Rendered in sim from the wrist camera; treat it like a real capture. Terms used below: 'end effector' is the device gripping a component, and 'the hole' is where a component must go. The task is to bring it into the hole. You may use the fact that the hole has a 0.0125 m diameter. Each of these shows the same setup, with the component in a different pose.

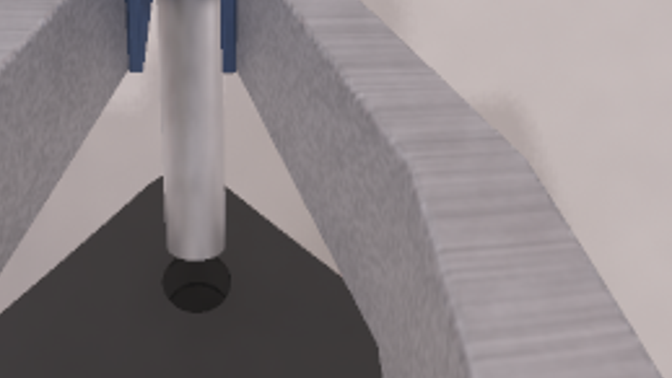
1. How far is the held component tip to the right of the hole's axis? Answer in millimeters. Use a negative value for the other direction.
0

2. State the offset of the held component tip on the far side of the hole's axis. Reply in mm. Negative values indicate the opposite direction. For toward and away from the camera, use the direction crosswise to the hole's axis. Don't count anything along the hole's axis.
3

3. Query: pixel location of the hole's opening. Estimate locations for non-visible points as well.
[196, 281]

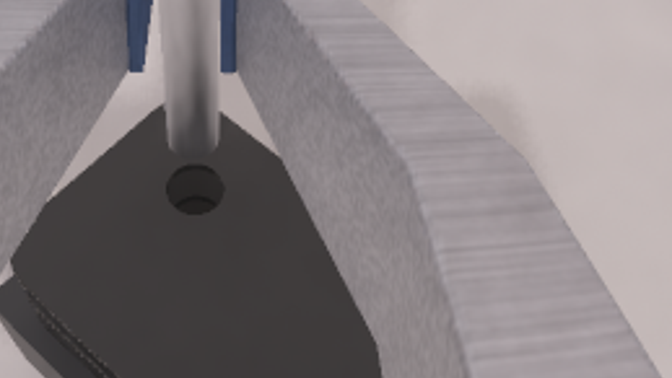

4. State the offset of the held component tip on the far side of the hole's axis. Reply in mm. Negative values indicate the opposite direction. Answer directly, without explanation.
2

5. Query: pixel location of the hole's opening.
[195, 189]

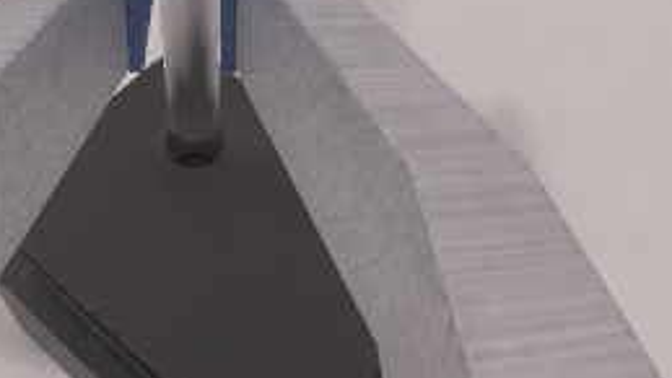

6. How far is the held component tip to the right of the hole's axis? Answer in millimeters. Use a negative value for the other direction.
0

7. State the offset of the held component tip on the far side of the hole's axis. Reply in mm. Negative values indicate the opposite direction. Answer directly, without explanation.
0

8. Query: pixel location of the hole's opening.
[194, 141]

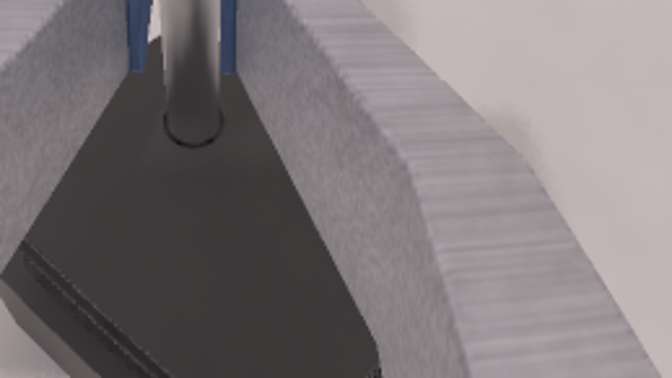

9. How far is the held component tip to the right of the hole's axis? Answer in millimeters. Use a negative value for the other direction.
0

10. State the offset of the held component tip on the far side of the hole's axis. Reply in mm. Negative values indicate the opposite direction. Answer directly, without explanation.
0

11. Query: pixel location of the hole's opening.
[193, 121]

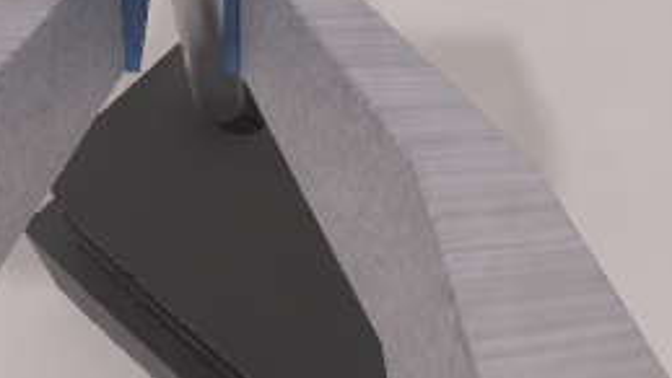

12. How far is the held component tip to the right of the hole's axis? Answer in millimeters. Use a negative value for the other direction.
-4

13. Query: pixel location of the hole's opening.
[241, 108]

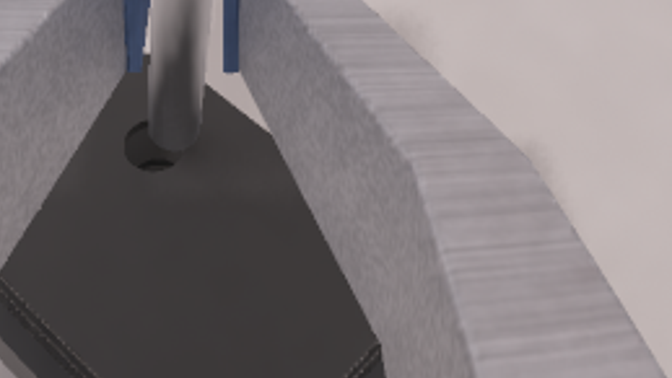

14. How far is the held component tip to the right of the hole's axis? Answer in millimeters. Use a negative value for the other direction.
4

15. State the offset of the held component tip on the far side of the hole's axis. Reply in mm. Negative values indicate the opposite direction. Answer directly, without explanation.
2

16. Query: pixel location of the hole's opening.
[154, 145]

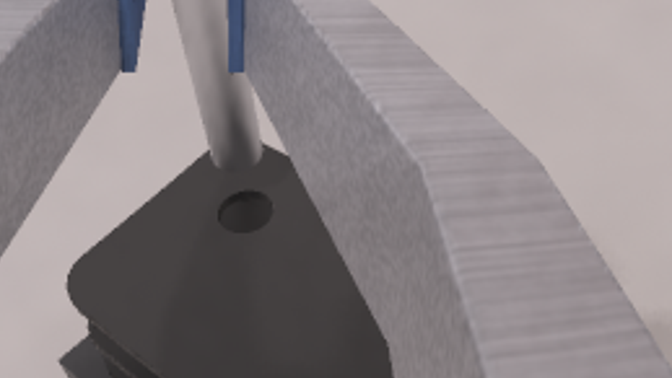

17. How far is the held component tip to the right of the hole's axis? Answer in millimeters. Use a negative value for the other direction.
1

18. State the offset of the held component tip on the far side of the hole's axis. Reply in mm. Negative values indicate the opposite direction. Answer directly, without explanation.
-7

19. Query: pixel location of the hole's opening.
[245, 211]

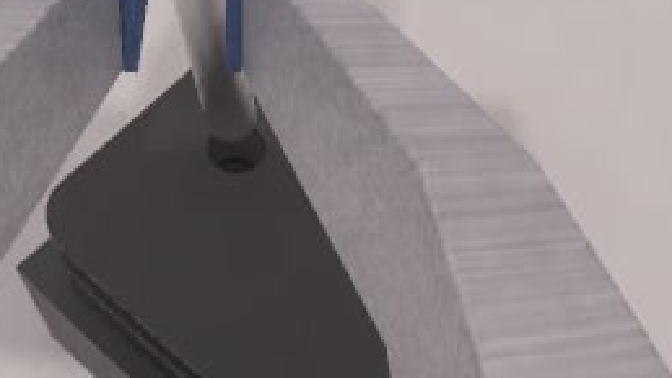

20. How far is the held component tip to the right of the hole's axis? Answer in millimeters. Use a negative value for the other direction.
-1

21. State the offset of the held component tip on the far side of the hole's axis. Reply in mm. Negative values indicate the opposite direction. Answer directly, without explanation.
1

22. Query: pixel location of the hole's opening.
[236, 147]
